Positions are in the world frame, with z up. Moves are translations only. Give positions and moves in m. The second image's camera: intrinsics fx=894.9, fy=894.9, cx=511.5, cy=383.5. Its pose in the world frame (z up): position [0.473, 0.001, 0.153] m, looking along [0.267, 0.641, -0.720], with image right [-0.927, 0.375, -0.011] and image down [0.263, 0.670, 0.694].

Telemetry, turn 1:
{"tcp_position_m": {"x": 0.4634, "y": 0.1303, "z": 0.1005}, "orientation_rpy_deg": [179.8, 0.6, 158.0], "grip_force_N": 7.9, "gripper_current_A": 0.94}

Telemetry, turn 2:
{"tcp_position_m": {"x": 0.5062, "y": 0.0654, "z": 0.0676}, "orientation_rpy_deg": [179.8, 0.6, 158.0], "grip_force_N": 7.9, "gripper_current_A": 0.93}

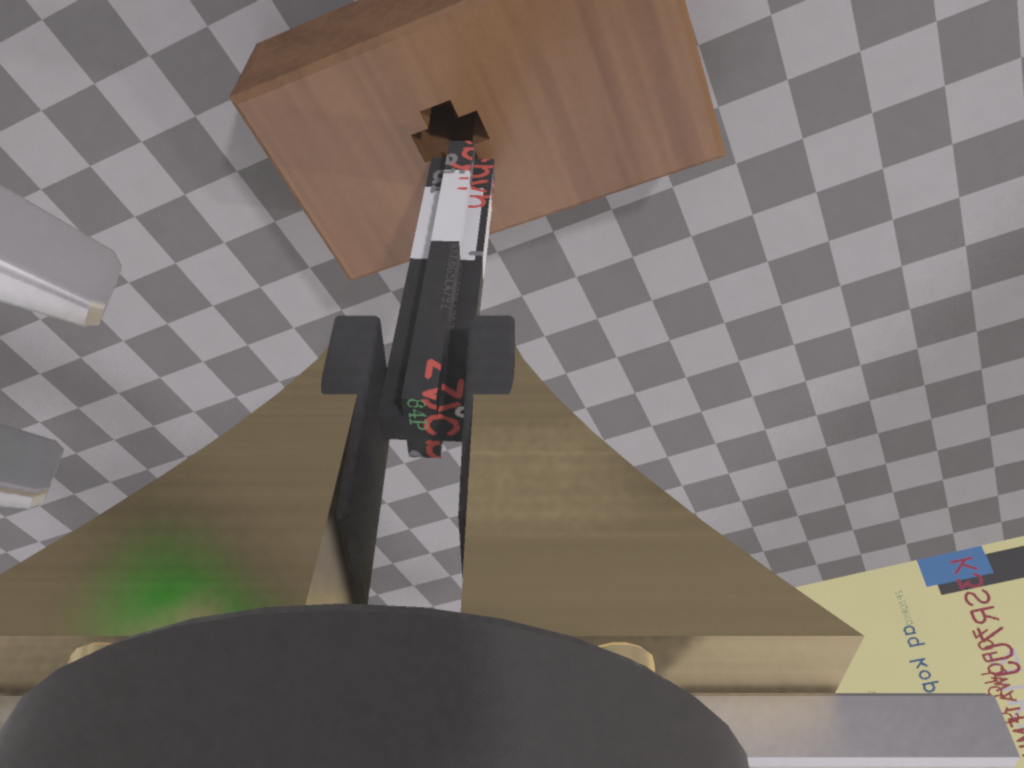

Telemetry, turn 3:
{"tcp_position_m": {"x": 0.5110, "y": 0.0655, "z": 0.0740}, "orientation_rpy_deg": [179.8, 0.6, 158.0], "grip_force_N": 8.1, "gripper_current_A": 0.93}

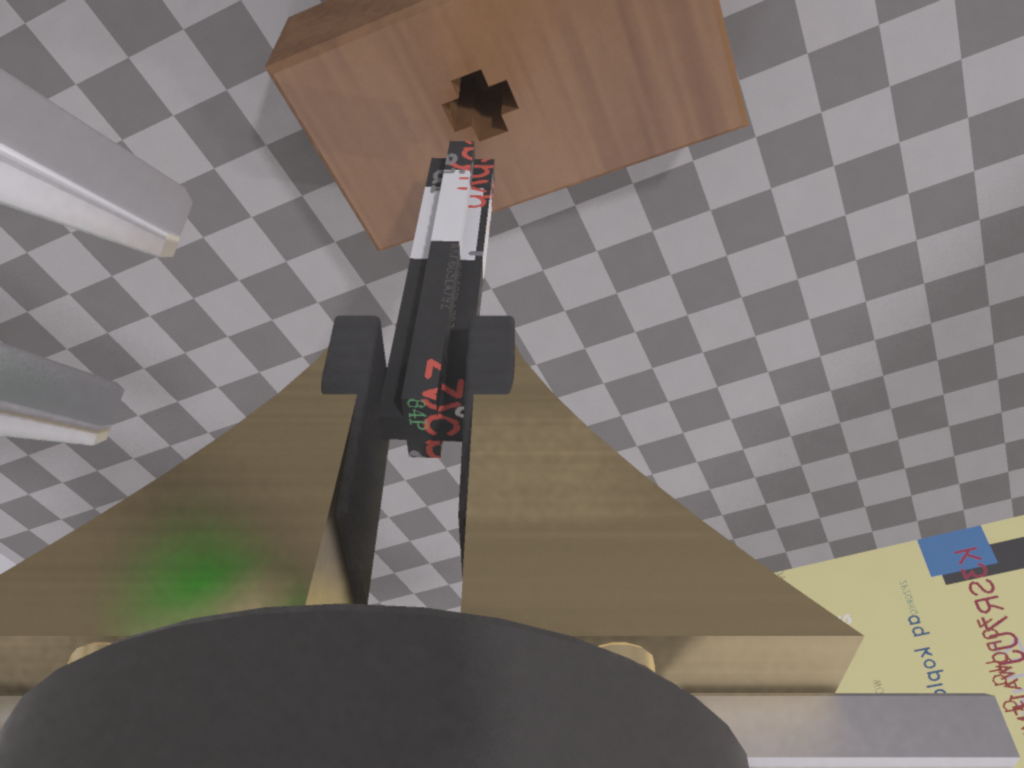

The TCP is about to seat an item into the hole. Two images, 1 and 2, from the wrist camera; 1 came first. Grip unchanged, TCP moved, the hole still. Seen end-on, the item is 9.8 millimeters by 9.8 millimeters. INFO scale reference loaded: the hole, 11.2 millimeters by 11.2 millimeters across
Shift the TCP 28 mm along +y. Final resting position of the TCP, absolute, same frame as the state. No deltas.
{"x": 0.5110, "y": 0.0935, "z": 0.0740}
